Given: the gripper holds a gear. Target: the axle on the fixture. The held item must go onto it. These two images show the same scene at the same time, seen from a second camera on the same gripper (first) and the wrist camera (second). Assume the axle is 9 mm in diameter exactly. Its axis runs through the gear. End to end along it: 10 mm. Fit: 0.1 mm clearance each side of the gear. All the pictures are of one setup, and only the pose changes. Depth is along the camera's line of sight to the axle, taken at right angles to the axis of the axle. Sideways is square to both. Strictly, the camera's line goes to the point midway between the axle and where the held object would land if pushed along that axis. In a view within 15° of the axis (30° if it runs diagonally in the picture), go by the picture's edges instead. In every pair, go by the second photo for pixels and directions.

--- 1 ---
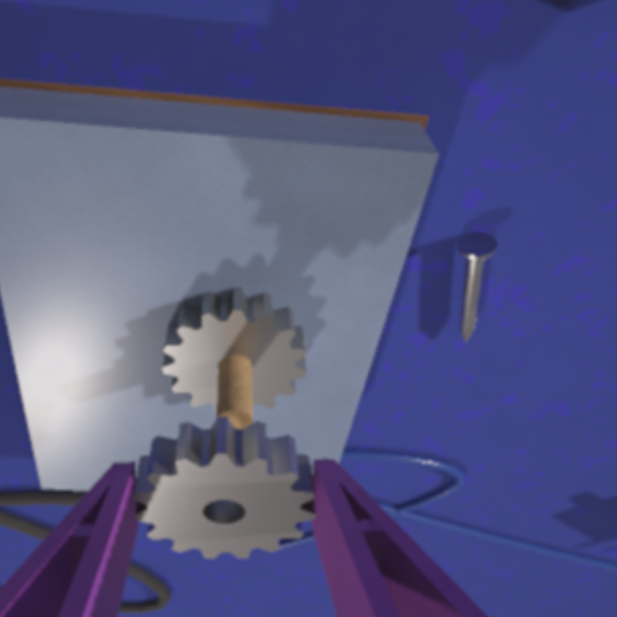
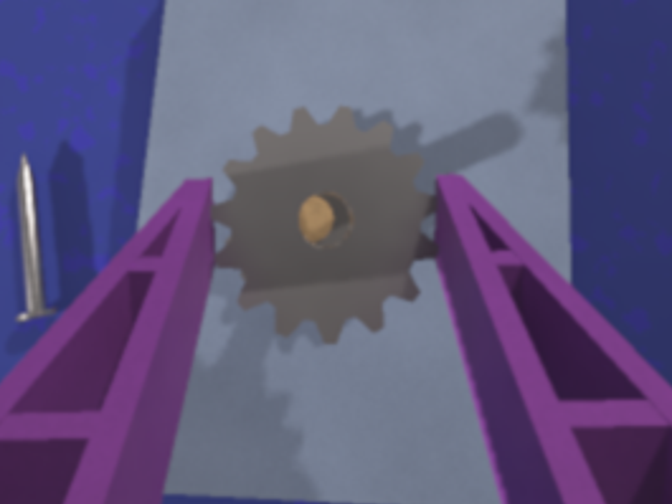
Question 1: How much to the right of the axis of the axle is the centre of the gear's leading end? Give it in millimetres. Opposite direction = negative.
2

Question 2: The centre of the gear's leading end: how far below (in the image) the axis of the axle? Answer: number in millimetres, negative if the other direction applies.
0

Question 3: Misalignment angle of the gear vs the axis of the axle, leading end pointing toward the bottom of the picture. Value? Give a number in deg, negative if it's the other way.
0

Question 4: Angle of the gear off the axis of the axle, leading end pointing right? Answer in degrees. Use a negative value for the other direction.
0

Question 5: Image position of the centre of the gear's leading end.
[324, 219]

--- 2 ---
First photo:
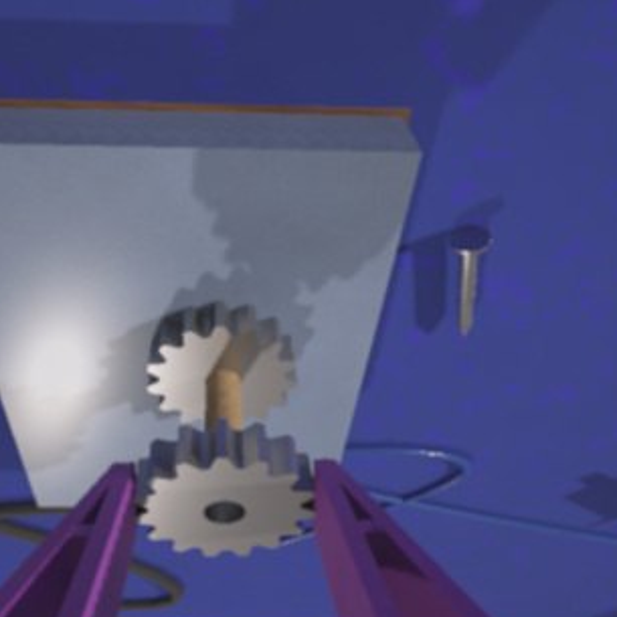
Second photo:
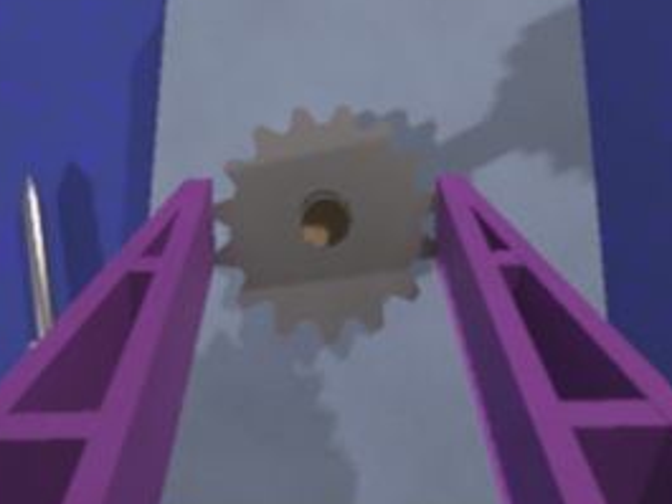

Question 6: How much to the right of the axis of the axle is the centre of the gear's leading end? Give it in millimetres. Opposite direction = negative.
0

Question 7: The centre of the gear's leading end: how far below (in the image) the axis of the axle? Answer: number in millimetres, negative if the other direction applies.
0

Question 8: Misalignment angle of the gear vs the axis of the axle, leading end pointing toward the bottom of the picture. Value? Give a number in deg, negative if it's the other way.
0

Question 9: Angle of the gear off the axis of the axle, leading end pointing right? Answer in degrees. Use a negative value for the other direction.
0

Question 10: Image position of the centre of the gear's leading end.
[325, 220]

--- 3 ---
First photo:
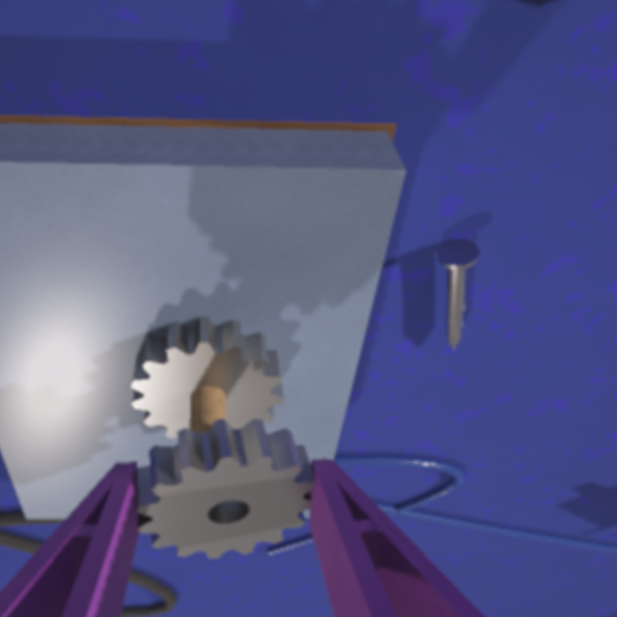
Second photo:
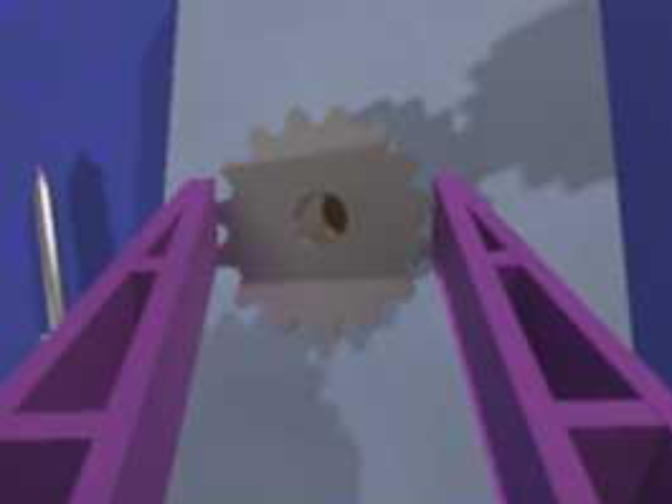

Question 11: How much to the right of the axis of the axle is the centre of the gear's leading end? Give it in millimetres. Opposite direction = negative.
-3

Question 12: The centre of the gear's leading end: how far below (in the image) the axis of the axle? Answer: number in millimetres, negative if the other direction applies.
2

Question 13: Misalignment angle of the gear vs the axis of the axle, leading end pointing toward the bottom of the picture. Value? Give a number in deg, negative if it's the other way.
0

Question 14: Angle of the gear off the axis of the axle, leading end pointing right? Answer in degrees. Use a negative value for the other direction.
7

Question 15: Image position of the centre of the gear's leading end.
[326, 220]

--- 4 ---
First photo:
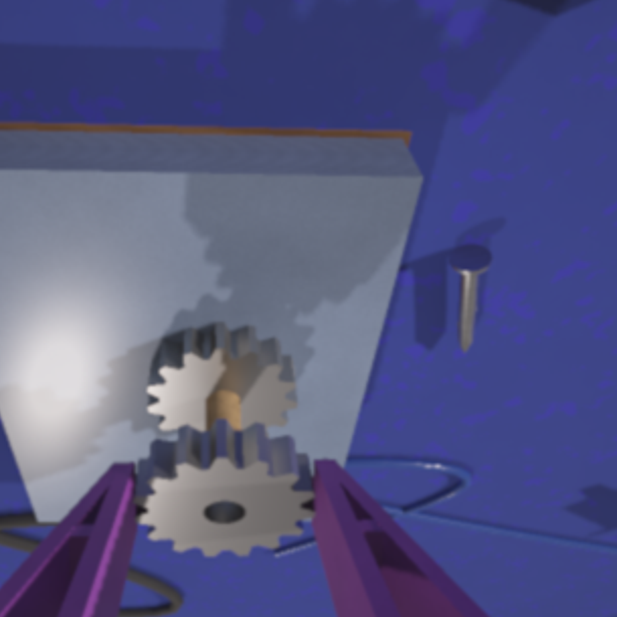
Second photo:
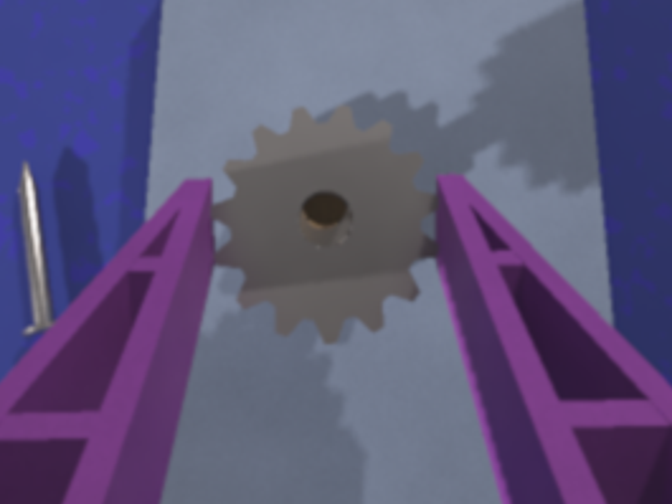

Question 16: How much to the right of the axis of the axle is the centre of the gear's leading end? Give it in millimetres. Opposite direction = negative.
0

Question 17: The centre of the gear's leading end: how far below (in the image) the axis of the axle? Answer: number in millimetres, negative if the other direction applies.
4

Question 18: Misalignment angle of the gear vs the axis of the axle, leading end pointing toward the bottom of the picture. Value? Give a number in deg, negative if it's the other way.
0

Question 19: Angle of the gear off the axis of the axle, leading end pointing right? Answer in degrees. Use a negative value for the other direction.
0

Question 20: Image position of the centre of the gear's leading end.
[325, 220]

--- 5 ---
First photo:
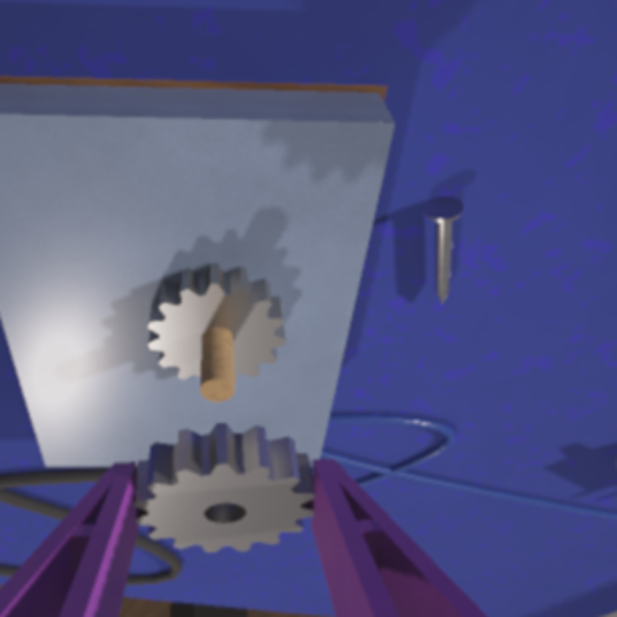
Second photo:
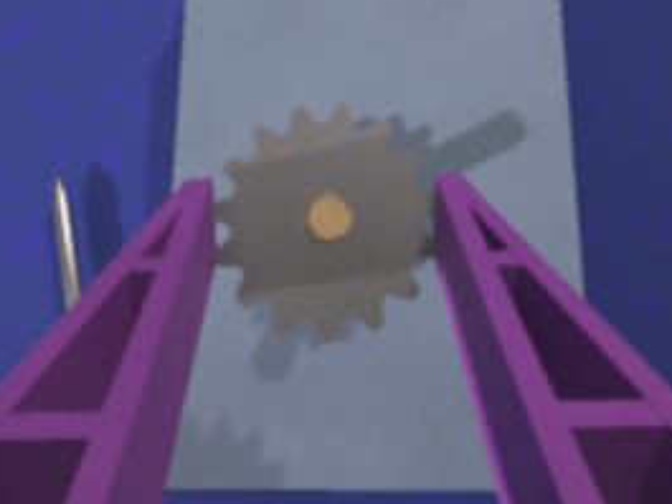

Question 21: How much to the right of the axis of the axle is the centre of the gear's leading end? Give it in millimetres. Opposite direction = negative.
-1

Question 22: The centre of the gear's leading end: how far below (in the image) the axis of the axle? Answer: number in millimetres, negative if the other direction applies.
2

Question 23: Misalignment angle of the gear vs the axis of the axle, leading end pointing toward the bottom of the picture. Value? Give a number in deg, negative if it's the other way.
4

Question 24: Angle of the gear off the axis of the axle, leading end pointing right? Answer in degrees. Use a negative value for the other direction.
1

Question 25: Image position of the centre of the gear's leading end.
[325, 222]

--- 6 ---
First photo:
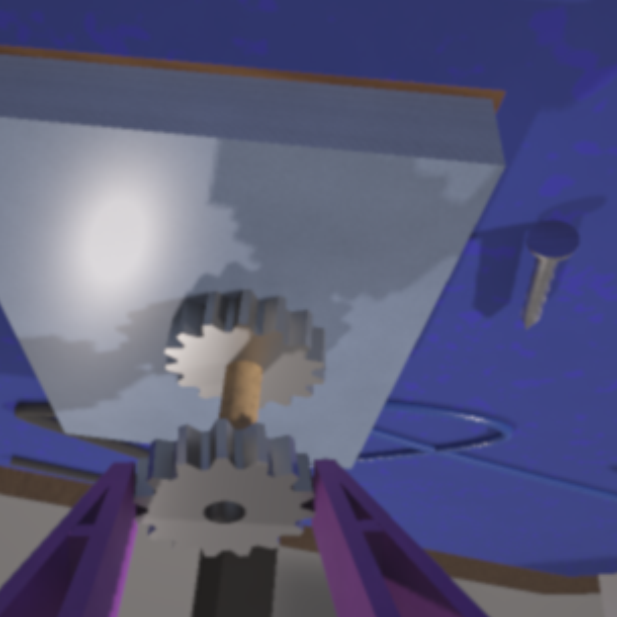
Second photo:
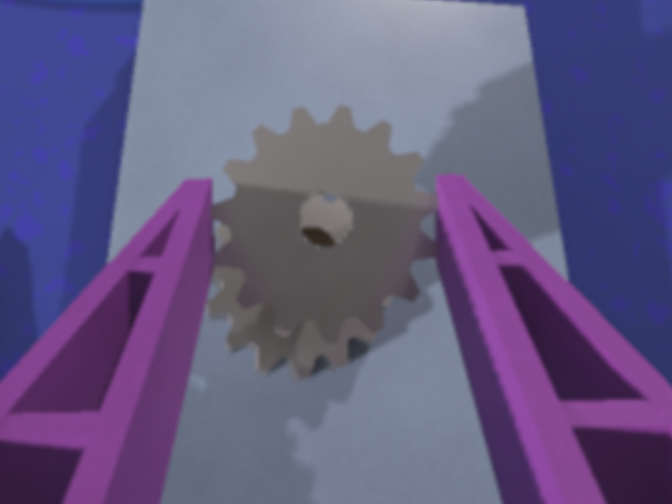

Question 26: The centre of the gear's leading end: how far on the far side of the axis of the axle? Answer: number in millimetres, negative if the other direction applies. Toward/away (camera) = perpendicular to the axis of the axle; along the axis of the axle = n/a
4

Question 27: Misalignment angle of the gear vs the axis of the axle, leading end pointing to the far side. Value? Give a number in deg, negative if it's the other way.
16

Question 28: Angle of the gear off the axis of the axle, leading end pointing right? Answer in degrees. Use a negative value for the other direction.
0

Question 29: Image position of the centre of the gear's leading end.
[325, 220]
